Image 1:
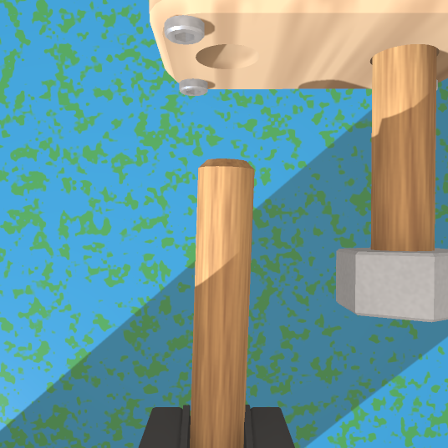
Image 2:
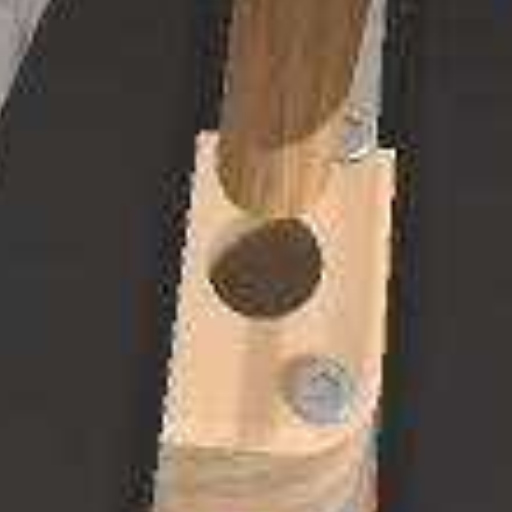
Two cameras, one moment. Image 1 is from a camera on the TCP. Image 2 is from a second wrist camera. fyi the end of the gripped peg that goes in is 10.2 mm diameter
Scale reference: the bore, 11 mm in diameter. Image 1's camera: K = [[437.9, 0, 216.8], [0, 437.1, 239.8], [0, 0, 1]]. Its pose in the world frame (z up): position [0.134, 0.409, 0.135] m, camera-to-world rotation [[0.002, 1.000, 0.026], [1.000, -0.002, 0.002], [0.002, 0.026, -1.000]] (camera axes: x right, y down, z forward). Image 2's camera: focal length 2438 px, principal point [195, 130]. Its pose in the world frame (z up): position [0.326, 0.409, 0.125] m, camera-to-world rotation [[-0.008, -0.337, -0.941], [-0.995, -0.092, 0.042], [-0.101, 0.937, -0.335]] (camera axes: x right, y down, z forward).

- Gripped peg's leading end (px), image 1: [226, 161]
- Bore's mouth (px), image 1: [227, 57]
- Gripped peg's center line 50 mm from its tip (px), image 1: [217, 428]
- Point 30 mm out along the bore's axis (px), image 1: [227, 231]
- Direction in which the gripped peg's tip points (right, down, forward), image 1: [0.03, -1.00, -0.07]
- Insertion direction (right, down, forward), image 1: [0.00, -1.00, -0.03]
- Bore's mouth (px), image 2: [264, 263]
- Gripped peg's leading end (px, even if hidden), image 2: [272, 171]
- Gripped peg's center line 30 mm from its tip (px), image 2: [296, 32]
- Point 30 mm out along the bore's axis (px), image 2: [271, 159]
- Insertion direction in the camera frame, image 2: [0.01, 0.34, 0.94]
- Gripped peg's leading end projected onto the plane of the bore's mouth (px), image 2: [268, 229]
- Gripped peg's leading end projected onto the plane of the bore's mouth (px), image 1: [226, 64]
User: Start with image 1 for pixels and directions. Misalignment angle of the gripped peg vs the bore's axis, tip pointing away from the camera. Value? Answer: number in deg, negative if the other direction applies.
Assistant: -2
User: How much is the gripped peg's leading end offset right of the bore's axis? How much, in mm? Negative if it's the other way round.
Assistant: -0.2
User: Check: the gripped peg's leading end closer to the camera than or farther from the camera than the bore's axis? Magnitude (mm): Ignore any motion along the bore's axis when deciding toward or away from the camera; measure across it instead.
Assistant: Farther, 3.4 mm
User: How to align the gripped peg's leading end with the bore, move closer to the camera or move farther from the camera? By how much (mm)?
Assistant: Closer, 3.4 mm
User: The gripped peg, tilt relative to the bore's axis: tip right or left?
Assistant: Right
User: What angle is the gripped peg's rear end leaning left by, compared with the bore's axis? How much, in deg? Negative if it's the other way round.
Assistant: +2
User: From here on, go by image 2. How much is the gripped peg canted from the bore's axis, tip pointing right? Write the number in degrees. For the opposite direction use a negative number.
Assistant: -2
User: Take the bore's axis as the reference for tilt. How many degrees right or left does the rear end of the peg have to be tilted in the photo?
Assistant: 2° left.
